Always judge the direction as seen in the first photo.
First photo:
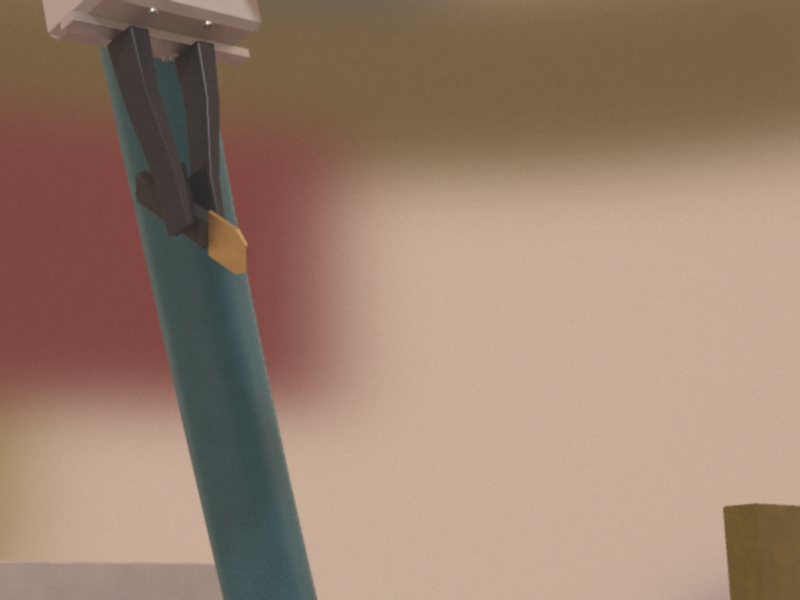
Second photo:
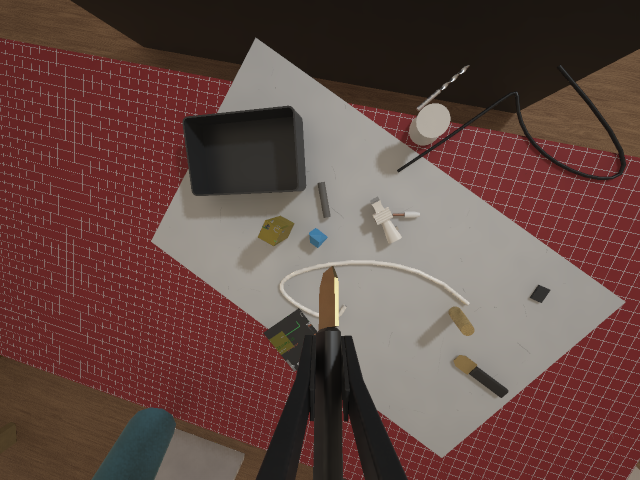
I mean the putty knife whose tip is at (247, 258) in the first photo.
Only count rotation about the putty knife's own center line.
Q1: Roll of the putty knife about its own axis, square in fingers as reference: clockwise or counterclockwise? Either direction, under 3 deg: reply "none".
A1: counterclockwise
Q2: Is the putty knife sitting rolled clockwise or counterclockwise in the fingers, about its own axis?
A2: counterclockwise
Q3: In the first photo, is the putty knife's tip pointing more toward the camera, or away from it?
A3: toward
